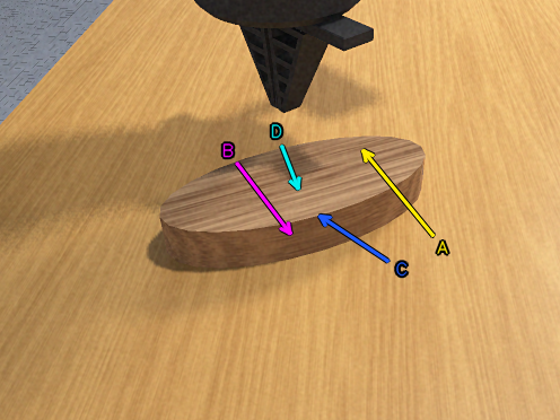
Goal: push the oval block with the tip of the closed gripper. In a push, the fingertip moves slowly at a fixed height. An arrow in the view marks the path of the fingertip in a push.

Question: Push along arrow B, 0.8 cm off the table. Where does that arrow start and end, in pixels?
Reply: From (237, 163) to (290, 233)

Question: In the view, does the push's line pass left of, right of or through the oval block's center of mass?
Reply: Left of it

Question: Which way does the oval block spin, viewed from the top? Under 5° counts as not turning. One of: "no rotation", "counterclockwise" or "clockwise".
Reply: counterclockwise
